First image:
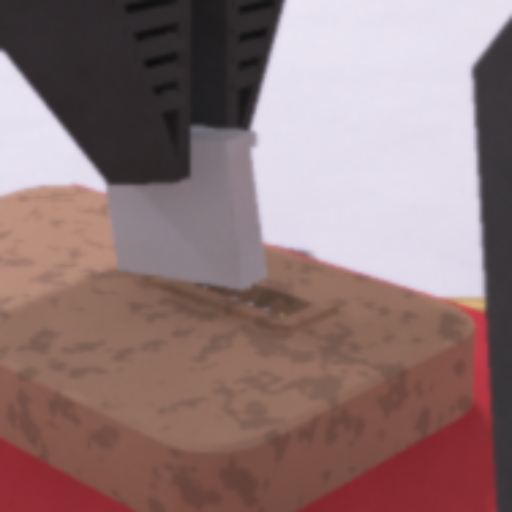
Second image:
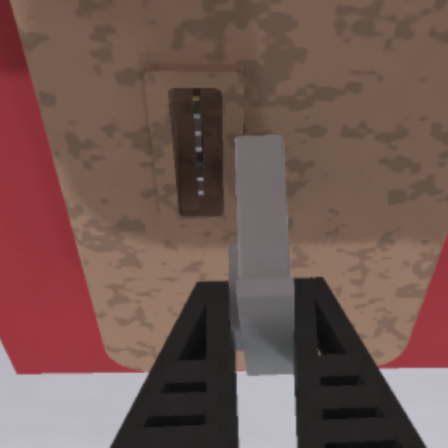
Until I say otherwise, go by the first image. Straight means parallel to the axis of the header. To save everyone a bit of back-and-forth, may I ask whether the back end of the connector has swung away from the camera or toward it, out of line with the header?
Away

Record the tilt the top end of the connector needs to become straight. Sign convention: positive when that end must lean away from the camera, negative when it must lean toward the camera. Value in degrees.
-5°

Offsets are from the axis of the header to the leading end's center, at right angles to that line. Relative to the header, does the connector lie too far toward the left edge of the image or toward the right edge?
It lies too far toward the left edge.

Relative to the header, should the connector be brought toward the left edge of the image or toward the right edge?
It should be brought toward the right edge.

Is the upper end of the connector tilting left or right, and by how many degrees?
Left, 6 degrees

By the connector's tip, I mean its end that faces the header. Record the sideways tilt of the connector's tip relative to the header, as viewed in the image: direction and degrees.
Right, 6°

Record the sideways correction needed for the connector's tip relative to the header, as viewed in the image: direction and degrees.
Left, 6°

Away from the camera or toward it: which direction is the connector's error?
Toward the camera.
